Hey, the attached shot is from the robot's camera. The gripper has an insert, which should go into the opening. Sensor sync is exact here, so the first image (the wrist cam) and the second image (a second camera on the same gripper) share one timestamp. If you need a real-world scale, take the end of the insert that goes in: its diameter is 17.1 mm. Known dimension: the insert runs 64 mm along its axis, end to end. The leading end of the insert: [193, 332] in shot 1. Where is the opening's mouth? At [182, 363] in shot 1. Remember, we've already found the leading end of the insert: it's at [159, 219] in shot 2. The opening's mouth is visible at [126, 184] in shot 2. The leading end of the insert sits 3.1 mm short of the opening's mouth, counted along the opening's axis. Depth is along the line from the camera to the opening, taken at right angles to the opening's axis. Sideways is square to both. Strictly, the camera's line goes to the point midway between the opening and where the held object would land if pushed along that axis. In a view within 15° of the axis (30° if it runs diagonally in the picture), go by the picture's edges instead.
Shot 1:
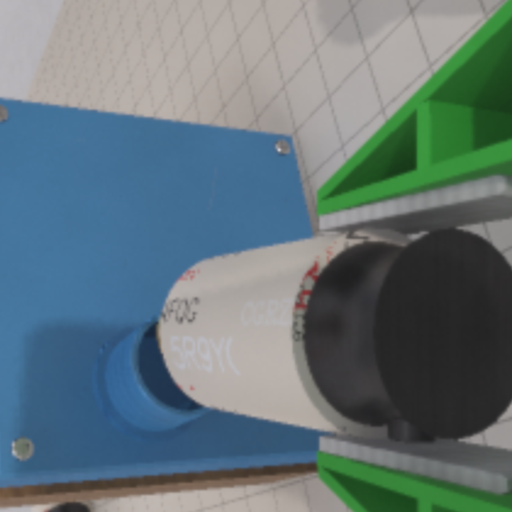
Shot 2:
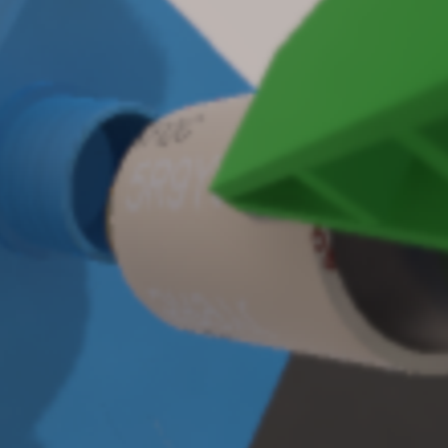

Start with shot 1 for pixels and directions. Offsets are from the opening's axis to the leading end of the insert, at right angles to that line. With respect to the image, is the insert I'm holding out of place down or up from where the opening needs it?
up
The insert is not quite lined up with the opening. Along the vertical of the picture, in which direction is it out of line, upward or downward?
Upward
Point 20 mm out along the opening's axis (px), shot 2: [239, 204]
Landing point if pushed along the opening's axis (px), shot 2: [143, 216]
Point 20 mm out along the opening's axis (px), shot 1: [231, 332]
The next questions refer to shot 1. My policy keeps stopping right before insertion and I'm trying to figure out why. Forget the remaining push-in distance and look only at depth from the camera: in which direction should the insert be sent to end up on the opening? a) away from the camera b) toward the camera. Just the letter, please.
b
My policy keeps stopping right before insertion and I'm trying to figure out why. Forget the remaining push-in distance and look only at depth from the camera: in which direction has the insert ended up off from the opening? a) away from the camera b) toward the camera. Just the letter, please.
a
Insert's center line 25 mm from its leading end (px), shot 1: [265, 332]
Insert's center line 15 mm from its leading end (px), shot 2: [219, 219]
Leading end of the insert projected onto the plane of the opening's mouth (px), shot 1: [186, 337]
